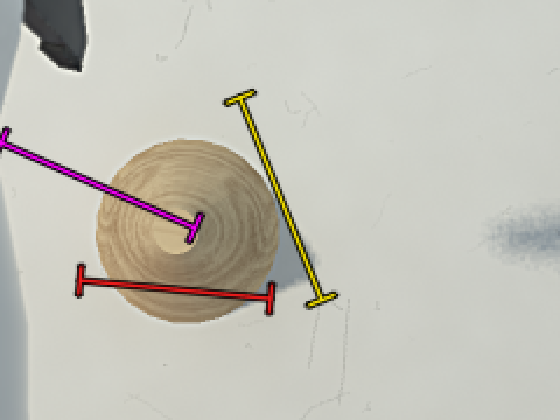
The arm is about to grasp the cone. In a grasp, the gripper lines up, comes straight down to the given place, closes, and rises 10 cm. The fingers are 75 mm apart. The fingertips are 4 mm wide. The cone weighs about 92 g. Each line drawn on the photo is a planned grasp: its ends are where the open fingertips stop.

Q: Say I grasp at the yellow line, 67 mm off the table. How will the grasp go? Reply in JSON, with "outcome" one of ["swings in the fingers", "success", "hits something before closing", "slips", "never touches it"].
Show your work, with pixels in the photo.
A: Open fingertips: (239, 97) and (321, 300)
Way in: clear.
Between the pads: nothing. They close 21 mm to the side of it.
Answer: {"outcome": "never touches it"}
